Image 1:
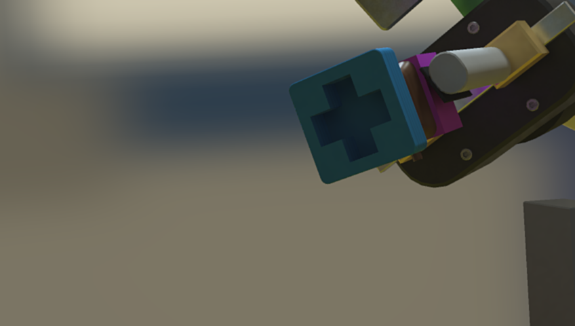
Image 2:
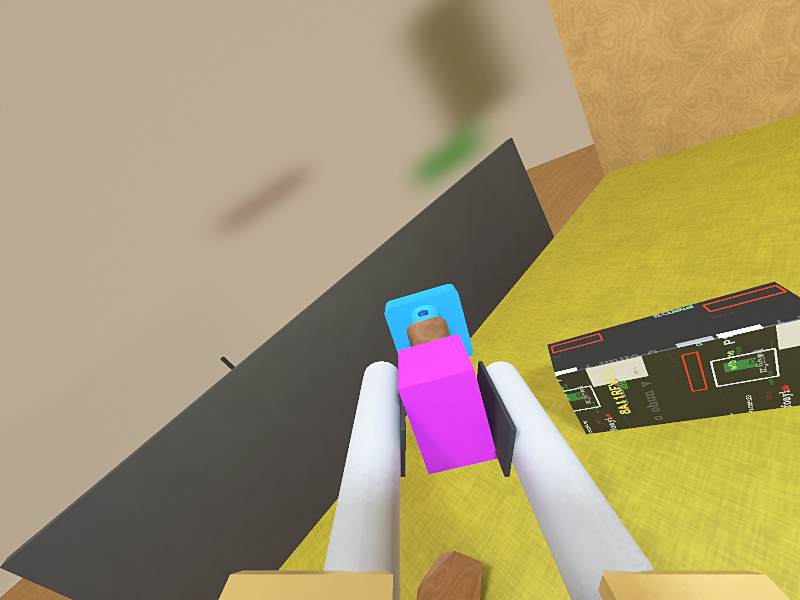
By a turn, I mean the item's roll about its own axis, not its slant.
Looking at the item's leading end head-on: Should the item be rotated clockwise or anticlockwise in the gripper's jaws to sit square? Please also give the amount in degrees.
Anticlockwise, 17°
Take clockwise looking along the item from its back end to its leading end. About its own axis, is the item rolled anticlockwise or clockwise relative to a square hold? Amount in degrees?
Anticlockwise, 17°
